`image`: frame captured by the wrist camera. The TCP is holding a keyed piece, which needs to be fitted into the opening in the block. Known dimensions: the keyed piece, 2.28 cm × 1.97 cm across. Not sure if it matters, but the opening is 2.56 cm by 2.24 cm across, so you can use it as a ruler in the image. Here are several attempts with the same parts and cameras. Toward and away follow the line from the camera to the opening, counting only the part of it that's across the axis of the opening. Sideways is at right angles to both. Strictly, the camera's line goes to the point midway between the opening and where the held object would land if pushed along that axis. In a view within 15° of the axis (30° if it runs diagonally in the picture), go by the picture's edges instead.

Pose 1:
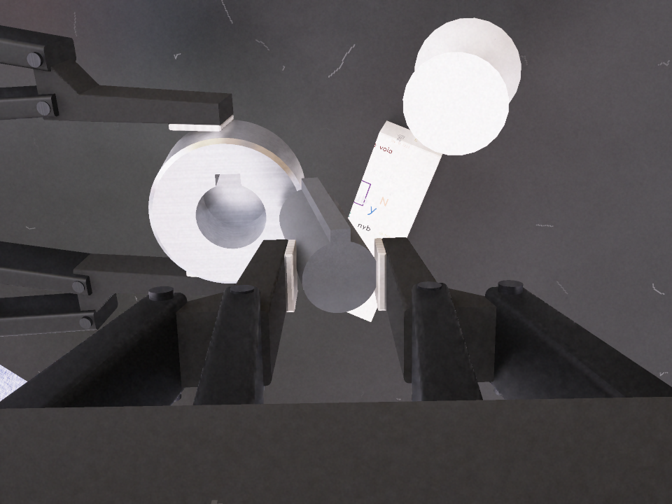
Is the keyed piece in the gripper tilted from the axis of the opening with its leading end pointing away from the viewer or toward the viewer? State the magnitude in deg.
Away, 4.8 degrees

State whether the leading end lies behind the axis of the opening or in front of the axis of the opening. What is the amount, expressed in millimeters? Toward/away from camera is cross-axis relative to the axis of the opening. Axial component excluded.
In front, 4 mm

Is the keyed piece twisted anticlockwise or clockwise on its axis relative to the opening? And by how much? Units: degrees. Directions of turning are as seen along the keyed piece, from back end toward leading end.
Clockwise, 1.0 degrees
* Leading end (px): [310, 217]
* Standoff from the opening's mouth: 4 mm

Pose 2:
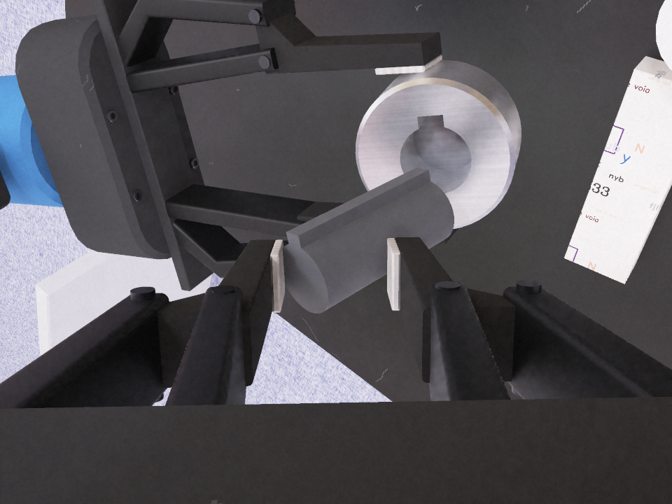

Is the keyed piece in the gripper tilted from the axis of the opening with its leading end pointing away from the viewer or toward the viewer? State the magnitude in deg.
Toward, 16.6 degrees

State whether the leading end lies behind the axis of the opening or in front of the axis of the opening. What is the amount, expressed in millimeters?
Behind, 7 mm

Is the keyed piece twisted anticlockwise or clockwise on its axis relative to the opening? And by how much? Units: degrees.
Anticlockwise, 1.8 degrees
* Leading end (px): [428, 210]
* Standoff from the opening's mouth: 18 mm

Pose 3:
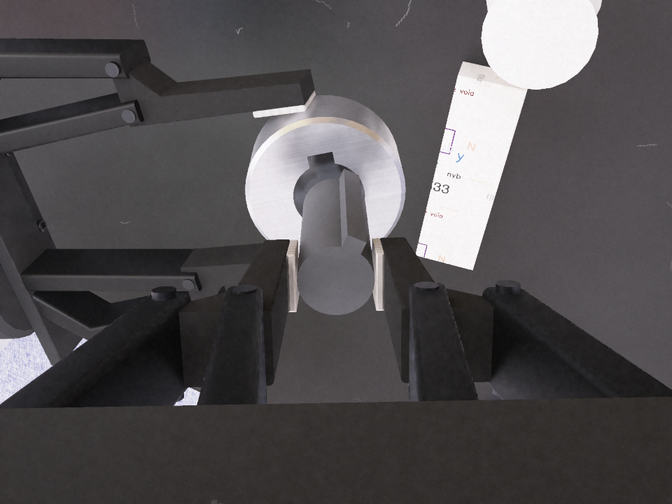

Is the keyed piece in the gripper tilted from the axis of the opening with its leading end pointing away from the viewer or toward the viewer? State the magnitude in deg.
Away, 3.1 degrees

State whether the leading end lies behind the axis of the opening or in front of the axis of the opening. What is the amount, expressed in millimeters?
Behind, 4 mm

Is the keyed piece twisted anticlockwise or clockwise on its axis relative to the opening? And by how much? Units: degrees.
Clockwise, 34.9 degrees
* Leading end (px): [334, 207]
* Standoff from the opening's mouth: 1 mm

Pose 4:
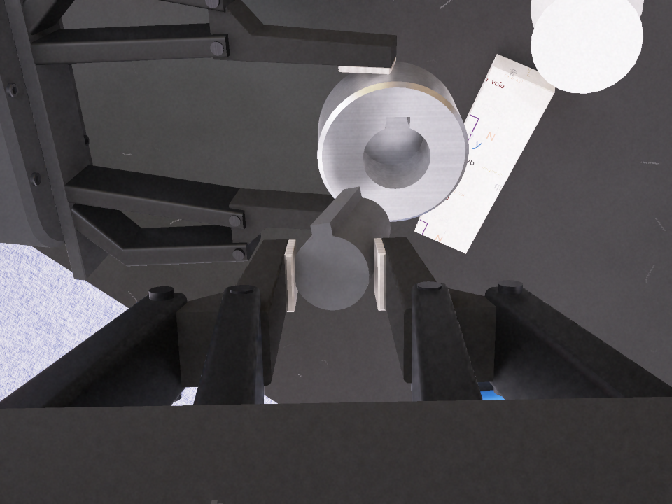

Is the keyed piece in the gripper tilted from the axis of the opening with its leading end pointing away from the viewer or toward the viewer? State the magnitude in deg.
Away, 17.0 degrees

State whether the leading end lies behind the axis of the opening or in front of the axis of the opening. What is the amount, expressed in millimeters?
Behind, 13 mm

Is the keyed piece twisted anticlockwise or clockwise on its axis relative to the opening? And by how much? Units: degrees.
Anticlockwise, 11.8 degrees
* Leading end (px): [359, 227]
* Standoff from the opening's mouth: 21 mm

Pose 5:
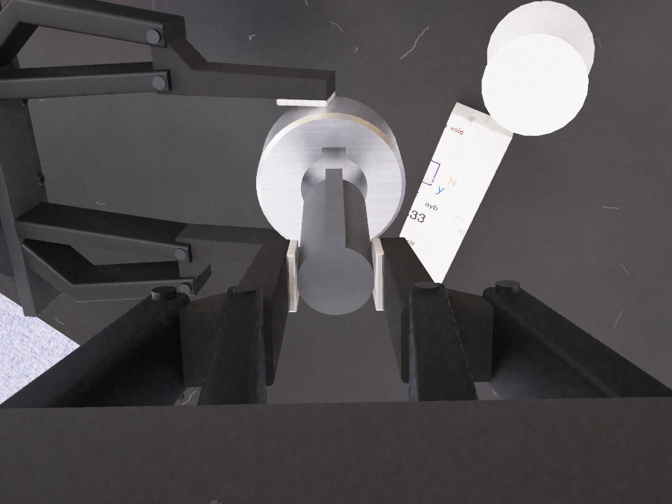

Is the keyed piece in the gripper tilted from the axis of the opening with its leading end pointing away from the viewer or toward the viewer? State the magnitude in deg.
0.0 degrees

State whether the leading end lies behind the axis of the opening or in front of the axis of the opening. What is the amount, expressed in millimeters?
0 mm

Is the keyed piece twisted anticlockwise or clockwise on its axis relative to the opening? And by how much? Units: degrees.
0.0 degrees
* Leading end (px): [334, 207]
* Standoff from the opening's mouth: 17 mm

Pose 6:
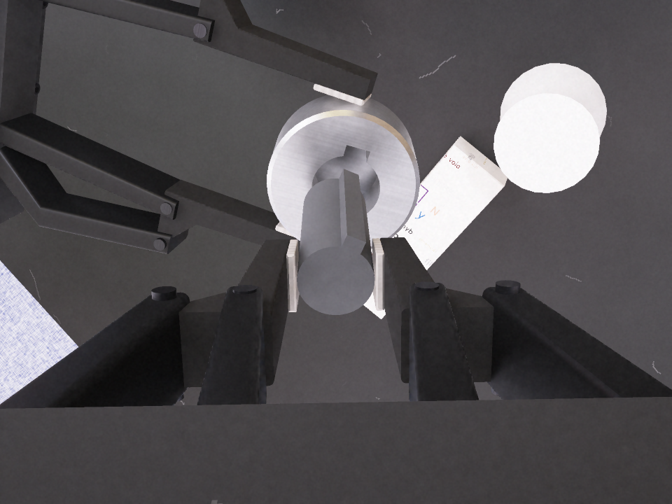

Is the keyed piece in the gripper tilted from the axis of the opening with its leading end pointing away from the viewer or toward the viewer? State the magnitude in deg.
Away, 0.1 degrees

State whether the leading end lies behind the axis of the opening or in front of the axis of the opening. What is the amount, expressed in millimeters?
Behind, 2 mm

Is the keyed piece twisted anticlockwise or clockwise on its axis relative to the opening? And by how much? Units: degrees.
Clockwise, 7.3 degrees
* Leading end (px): [334, 207]
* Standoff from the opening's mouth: 12 mm
